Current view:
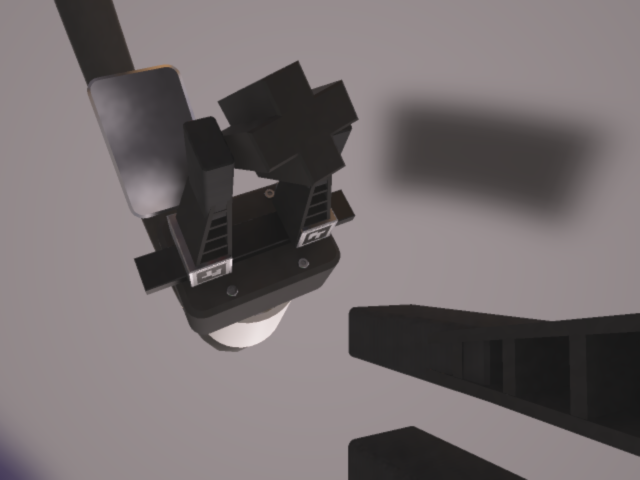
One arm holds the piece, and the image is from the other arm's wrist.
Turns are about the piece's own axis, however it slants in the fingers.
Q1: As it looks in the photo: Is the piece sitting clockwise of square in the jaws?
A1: no
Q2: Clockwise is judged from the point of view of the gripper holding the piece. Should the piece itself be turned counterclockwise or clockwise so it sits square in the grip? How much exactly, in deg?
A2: 13° counterclockwise
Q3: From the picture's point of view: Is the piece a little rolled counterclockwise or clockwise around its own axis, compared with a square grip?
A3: counterclockwise
